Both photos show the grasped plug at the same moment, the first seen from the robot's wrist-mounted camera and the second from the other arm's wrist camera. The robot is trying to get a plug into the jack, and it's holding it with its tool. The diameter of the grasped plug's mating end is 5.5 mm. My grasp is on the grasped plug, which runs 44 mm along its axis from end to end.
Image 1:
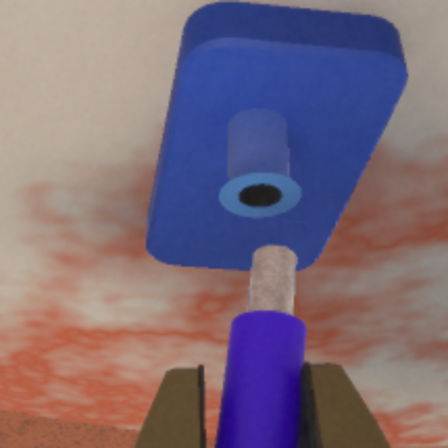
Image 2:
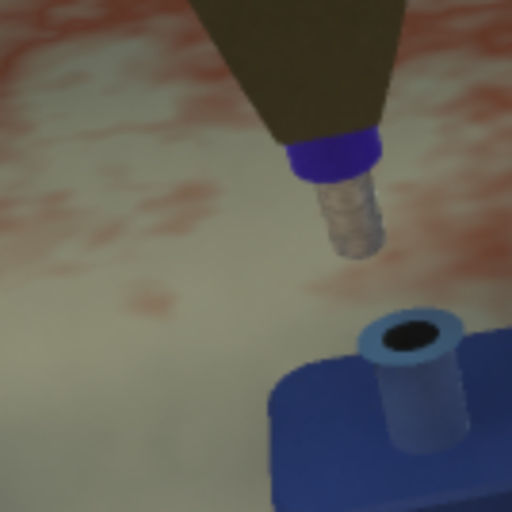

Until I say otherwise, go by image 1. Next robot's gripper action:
Swing the plug's rear end 6° to the right and 4° away from the viewer, pivoting on its tip. Move the plug 2 mm to the left and 3 mm away from the viewer. Then slide it straight in.
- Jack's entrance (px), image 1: [260, 195]
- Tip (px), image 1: [275, 252]
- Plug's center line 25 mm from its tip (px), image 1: [257, 435]
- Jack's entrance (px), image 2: [410, 336]
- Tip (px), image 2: [361, 248]
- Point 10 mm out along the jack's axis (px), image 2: [393, 252]
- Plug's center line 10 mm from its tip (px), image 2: [339, 165]
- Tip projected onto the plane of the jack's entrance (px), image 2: [380, 337]
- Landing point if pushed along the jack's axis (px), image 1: [271, 183]
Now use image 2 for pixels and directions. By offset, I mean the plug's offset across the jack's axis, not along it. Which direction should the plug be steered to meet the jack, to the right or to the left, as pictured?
It should be steered to the right.
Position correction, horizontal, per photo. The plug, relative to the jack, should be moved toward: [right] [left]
Right
